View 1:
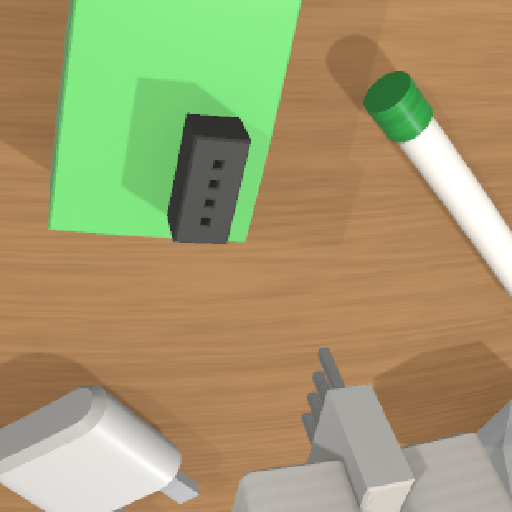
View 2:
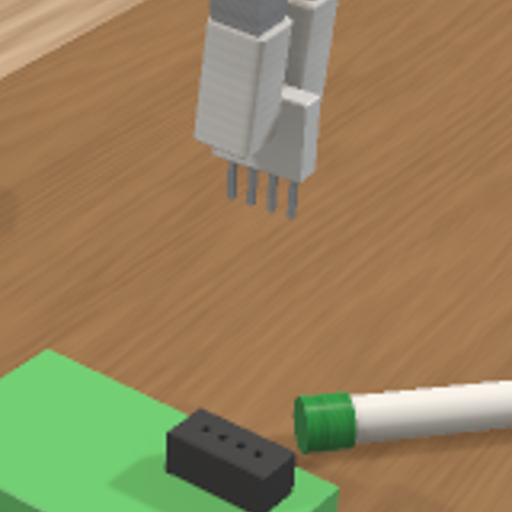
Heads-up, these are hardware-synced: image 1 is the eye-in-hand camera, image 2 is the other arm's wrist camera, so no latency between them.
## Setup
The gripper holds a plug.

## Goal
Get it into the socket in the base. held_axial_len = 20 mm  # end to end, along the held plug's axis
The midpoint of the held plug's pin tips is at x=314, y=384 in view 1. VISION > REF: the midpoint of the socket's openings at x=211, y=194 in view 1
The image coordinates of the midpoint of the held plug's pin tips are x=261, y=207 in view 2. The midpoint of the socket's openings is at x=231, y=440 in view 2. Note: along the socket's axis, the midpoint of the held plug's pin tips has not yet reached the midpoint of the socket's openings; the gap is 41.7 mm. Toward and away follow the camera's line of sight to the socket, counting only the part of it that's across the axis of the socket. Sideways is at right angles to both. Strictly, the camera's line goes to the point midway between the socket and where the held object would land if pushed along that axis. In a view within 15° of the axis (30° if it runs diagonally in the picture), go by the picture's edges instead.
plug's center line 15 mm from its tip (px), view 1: x=354, y=488
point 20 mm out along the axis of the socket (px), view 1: x=238, y=271
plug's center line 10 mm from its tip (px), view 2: x=264, y=149
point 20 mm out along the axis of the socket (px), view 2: x=237, y=338
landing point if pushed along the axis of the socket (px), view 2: x=247, y=428
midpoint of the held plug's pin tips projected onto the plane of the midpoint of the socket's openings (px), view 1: x=238, y=195
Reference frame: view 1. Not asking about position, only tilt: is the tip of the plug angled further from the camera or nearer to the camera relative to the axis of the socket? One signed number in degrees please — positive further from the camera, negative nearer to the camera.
0
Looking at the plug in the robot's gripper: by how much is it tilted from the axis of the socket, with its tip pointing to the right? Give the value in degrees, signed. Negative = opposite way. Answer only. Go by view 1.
0
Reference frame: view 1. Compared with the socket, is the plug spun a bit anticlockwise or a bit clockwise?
anticlockwise
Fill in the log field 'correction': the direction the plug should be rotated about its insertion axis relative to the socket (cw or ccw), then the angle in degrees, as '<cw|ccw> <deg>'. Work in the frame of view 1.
cw 6
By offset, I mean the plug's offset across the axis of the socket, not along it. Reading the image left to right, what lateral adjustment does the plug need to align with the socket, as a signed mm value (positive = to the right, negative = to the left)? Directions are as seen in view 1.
-3.9 mm
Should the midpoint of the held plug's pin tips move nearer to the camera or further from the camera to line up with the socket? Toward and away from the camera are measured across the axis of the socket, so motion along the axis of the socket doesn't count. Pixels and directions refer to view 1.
nearer
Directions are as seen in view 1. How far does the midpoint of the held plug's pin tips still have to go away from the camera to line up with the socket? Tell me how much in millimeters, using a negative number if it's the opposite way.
-2.0
